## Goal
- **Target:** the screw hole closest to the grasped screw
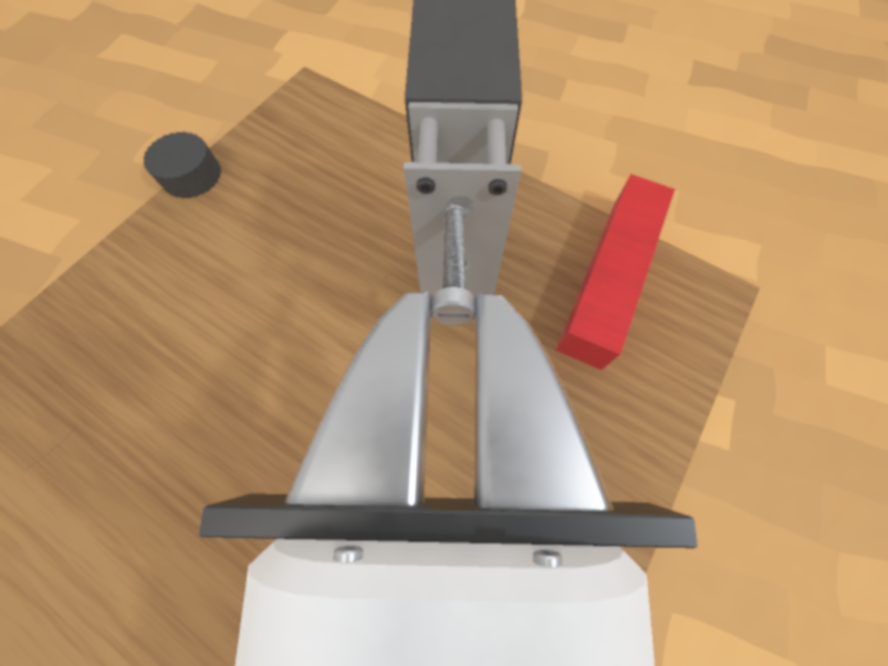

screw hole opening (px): (461, 205)
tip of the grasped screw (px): (455, 212)
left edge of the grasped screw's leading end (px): (445, 212)
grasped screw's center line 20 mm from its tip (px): (454, 265)
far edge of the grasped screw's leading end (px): (455, 219)
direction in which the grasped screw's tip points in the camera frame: [0.01, -0.86, 0.51]
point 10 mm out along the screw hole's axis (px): (460, 234)
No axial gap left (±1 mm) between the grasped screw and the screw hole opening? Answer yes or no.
yes
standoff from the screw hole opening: 1 mm
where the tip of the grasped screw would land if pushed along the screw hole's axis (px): (455, 211)
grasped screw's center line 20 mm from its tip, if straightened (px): (453, 271)
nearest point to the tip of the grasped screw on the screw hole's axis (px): (461, 206)
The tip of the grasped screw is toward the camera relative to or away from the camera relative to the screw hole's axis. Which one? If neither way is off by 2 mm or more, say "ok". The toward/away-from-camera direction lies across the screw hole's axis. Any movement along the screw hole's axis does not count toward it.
away
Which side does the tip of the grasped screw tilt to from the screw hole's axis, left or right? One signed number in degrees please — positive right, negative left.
0
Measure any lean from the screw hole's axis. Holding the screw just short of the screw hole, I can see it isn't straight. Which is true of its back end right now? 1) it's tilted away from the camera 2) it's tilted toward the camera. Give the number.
2
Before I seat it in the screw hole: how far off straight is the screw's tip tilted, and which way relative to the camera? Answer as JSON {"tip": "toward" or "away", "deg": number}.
{"tip": "away", "deg": 8}
